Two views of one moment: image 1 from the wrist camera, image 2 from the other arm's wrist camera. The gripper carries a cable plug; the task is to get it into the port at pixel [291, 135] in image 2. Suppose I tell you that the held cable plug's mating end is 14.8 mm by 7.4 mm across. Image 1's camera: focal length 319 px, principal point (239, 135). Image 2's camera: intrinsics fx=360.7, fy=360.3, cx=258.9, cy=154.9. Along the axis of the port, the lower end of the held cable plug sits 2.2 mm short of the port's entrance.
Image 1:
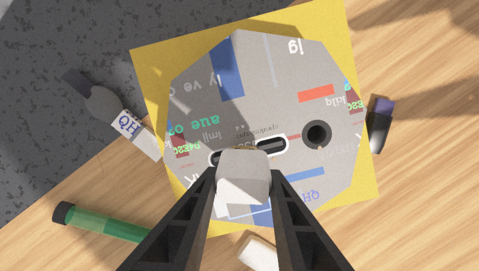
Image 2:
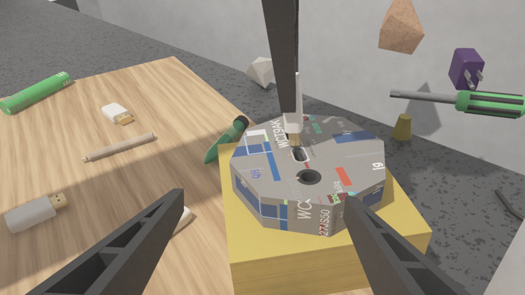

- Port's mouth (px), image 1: (225, 157)
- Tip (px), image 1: (244, 153)
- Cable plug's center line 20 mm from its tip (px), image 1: (243, 168)
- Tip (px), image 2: (295, 140)
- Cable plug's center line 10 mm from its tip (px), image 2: (294, 126)
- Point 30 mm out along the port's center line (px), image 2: (291, 94)
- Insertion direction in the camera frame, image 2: [0.05, 0.81, 0.59]
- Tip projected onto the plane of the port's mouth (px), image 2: (295, 142)
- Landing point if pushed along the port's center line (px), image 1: (244, 152)

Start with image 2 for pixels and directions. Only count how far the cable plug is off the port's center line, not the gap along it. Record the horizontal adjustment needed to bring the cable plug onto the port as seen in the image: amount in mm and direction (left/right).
2.5 mm left

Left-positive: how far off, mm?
-2.5 mm

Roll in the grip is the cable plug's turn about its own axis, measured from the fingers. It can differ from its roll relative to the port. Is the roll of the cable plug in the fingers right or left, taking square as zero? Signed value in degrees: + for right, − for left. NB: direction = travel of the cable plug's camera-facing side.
0

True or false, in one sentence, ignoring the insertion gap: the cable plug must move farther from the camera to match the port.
True, it must move farther from the camera.

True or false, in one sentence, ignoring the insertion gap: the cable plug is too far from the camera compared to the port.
False, it is not too far from the camera.

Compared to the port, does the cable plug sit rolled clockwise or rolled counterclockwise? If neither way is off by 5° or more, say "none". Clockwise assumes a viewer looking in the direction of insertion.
Clockwise

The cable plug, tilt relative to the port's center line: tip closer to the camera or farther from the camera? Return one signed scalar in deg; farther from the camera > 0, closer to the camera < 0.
-2

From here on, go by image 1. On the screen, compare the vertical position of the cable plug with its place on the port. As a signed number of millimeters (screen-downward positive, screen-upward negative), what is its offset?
-2.7 mm

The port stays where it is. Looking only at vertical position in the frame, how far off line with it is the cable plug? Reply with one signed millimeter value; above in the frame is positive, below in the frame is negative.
+2.7 mm
